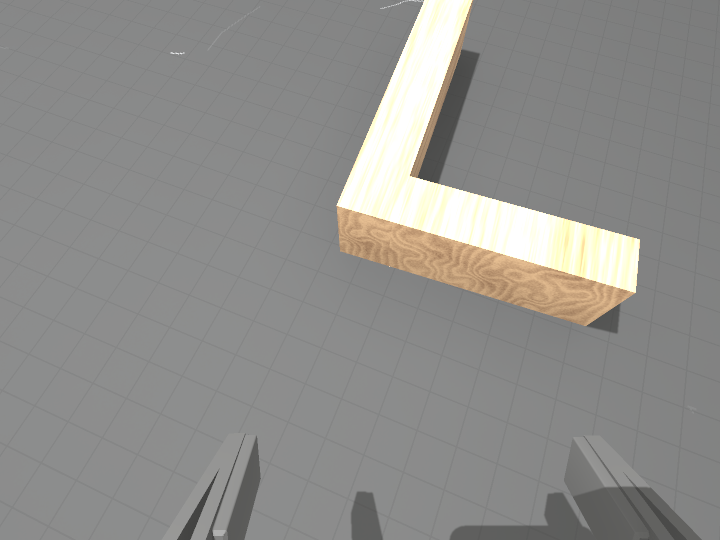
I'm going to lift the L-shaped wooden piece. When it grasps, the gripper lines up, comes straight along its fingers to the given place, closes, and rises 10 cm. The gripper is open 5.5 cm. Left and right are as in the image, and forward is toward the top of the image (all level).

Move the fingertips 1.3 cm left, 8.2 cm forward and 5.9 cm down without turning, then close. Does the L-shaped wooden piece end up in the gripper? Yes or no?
No

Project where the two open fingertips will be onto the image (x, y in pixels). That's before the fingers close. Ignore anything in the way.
(276, 227) and (422, 228)

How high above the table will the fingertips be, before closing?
2.2 cm

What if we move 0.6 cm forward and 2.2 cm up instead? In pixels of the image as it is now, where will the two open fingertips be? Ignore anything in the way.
(231, 399) and (626, 401)

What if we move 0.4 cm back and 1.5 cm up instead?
(235, 484) and (618, 487)

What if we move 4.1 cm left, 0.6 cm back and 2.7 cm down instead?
(97, 489) and (339, 491)
